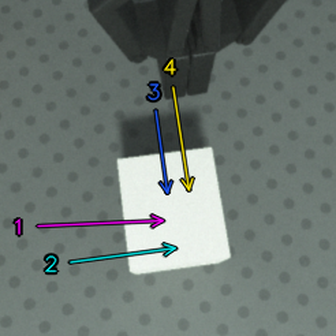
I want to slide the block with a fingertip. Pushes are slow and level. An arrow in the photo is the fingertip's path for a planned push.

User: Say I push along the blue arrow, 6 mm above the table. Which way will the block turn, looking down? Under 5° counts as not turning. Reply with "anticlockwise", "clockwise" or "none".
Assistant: none
